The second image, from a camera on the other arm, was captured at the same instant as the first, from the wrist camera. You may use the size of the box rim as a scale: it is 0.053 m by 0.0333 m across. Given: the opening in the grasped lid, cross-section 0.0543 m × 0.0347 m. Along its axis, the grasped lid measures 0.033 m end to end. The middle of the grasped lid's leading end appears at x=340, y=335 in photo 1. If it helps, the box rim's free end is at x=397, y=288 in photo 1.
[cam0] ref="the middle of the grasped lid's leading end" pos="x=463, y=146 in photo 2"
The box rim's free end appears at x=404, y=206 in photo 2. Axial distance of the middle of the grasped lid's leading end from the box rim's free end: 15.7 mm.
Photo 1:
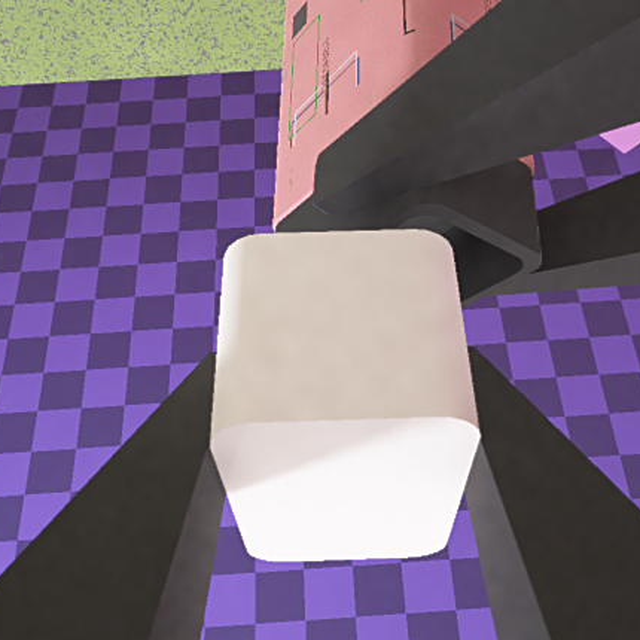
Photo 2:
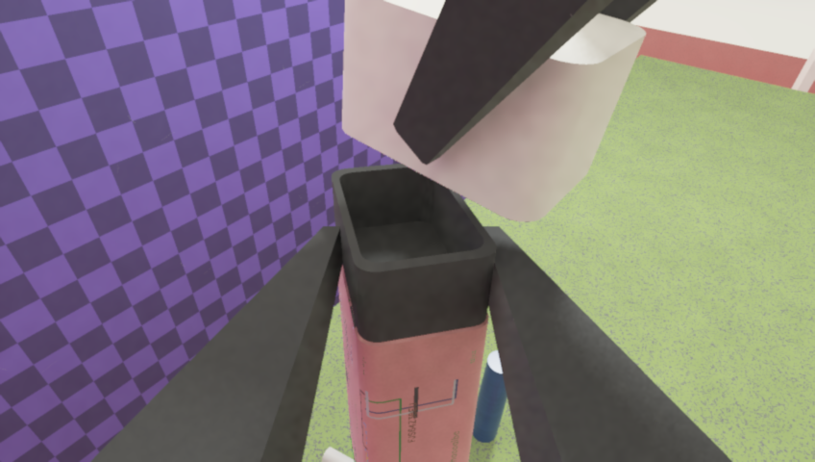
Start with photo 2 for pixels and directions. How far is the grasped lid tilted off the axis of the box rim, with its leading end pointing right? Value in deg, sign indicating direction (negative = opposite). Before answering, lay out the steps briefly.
Leading end at x=463, y=146
10 mm back along its center line: x=470, y=109
If it were straight, that would be at x=466, y=107
The difference has a component of 4.4 px right
At about 4.19 px/mm, that's 4.4 / 4.19 = 1.1 mm
Its back end leans asin(1.1 / 10) = 6° that way, so its leading end points left
=> -6

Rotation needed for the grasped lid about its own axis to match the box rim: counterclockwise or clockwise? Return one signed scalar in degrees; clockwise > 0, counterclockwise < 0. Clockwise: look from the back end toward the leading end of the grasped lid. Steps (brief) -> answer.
Across its leading end, its midline runs from x=378, y=106 to x=566, y=195
Matched to the box rim, that would run from x=432, y=97 to x=506, y=216
So it's rolled about 38° counterclockwise
=> 38

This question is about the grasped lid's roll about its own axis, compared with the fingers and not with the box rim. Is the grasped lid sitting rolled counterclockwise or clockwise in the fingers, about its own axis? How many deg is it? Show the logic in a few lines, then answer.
Across its leading end, its midline runs from x=378, y=106 to x=566, y=195
Square in the fingers, that would run from x=378, y=106 to x=566, y=195
So it's rolled about 0°
=> 0 degrees

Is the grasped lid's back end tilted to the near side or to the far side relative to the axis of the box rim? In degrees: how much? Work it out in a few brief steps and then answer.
If it were straight, the grasped lid would be seen about 68° from end-on
It's seen about 61° from end-on
Its back end leans 68 - 61 = 7° to the near side, so its leading end points to the far side
=> 7 degrees to the near side

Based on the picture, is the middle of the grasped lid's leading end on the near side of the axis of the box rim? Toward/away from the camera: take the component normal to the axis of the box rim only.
No

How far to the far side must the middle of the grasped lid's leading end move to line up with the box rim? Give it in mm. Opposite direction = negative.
-4.1

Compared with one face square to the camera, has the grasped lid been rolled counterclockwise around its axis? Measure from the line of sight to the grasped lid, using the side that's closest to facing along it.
No
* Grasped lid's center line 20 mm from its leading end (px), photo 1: x=343, y=430
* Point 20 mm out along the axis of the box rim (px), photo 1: x=399, y=377
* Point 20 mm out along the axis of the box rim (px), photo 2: x=404, y=133
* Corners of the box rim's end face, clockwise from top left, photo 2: x=329, y=169, x=435, y=160, x=503, y=254, x=356, y=275
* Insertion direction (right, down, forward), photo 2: [-0.01, 0.84, 0.54]
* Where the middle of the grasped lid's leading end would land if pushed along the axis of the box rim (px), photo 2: x=458, y=201
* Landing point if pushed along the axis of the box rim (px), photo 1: x=341, y=263
